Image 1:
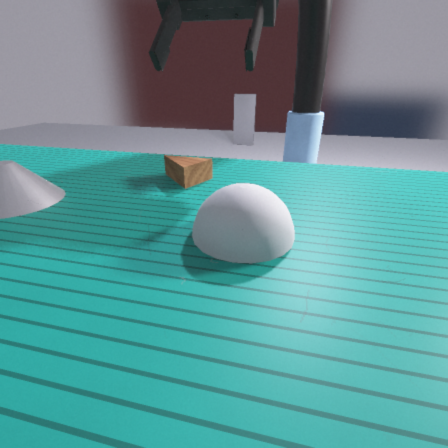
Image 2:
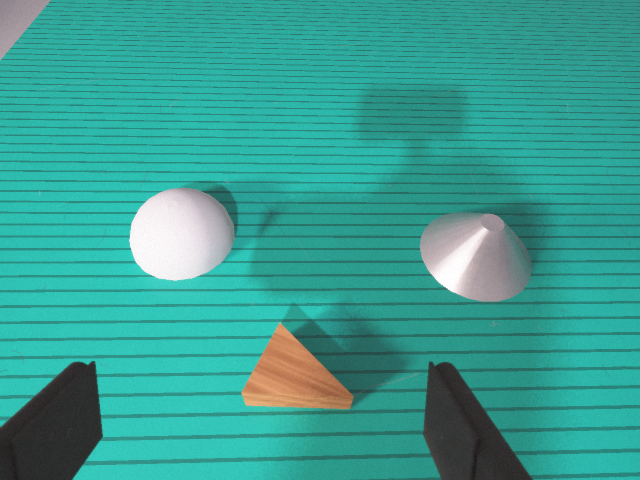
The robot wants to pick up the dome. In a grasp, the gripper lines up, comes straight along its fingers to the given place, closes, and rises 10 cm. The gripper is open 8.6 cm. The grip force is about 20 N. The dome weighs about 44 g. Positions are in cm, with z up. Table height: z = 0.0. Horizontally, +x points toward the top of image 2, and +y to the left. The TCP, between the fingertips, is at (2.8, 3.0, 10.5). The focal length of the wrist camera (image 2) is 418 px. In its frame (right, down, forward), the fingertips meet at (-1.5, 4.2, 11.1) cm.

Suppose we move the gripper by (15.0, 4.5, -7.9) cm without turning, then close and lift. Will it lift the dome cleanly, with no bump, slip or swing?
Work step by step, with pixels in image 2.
Open fingertips: (151, 193) and (288, 195)
Their height above the table: 2.6 cm
Way in: a finger hits the dome at (144, 213).
Answer: No
